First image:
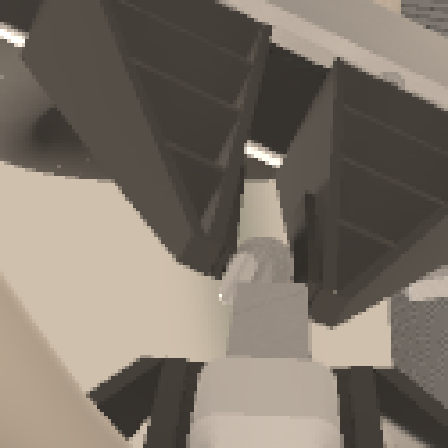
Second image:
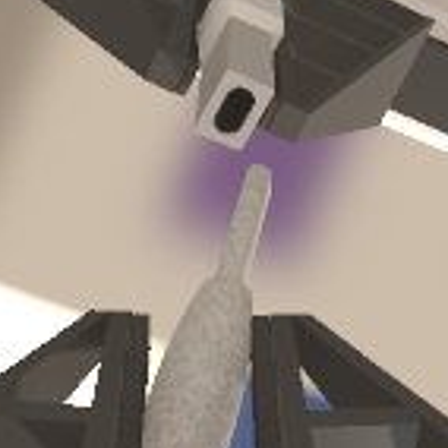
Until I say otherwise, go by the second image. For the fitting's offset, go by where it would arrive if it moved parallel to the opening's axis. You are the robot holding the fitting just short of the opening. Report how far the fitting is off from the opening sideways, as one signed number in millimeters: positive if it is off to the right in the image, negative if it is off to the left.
+2.6 mm
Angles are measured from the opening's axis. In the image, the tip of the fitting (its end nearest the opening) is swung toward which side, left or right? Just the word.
right
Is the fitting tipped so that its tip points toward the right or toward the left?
Its tip points toward the right.
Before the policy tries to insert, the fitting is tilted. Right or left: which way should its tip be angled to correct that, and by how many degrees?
Left, 12.6 degrees
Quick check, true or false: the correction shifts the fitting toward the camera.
True
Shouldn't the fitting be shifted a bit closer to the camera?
Yes
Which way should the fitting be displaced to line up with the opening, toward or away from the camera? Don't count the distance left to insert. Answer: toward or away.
toward
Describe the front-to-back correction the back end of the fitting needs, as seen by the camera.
Leaning toward the camera
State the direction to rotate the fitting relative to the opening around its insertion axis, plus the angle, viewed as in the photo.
clockwise, 23.8°
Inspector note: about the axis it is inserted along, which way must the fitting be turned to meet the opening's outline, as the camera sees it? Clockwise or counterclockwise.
clockwise
